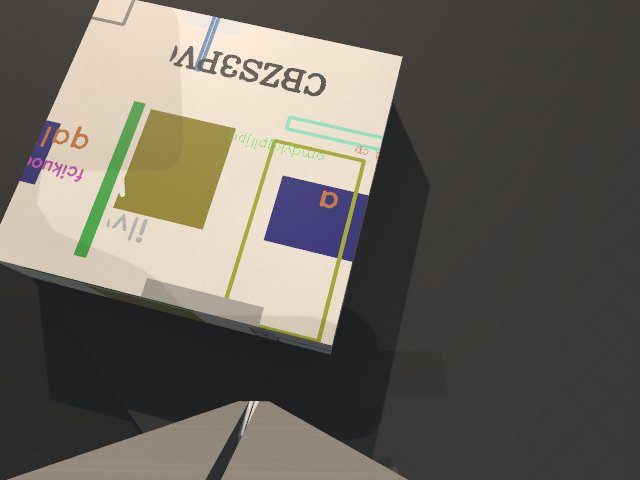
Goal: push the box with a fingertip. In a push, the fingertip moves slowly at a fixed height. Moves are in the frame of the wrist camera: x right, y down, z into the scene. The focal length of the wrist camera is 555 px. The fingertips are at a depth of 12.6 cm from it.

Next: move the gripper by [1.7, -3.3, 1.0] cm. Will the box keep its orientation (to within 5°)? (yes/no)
no

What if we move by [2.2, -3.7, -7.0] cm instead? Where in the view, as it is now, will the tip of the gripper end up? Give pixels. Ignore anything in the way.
[389, 294]
